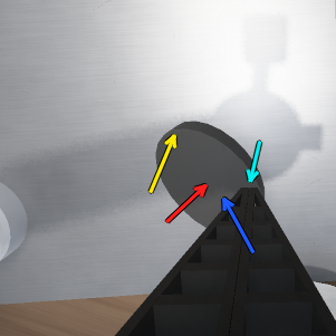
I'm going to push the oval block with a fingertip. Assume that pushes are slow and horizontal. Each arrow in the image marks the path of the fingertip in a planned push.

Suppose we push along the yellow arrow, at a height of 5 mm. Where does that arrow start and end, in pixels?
From (150, 191) to (174, 136)

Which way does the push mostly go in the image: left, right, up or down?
up

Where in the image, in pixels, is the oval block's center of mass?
(214, 178)

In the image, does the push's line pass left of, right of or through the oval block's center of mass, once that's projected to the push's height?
Left of it

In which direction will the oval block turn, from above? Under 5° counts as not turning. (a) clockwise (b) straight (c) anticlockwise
a
